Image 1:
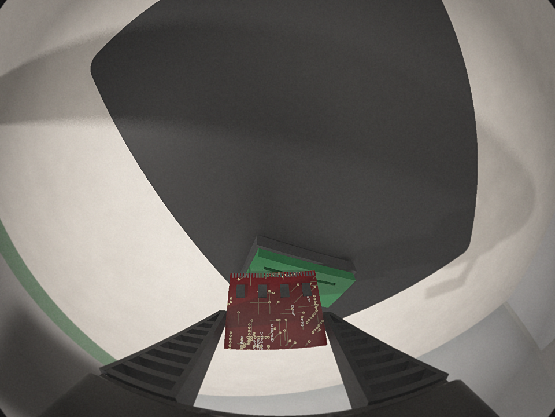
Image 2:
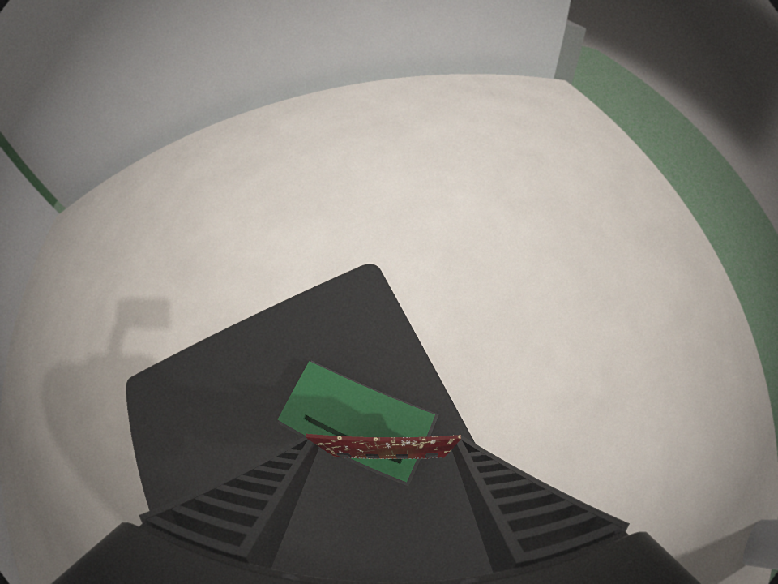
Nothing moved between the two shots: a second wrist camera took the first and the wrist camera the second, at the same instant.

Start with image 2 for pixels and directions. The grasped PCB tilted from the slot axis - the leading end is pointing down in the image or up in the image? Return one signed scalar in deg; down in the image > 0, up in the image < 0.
7
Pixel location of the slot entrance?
(350, 439)
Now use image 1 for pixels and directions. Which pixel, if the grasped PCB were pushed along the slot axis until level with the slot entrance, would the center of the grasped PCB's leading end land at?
(272, 270)
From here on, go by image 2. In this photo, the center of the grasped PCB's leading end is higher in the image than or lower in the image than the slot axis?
lower
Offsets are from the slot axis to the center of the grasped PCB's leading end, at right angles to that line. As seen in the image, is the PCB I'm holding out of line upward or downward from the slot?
downward
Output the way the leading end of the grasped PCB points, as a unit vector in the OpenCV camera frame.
[0.05, 0.64, 0.77]
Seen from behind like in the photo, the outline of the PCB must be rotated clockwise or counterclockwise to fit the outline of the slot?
clockwise
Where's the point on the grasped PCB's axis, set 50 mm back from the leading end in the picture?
(382, 440)
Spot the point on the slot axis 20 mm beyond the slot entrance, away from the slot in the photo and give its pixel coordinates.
(344, 437)
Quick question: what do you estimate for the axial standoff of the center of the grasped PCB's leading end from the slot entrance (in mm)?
2.5 mm
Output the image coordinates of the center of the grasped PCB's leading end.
(389, 457)
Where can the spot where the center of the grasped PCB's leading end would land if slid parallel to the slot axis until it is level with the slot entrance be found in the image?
(389, 457)
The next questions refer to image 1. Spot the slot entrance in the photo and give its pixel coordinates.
(302, 277)
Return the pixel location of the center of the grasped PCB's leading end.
(272, 273)
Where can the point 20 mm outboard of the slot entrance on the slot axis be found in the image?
(305, 300)
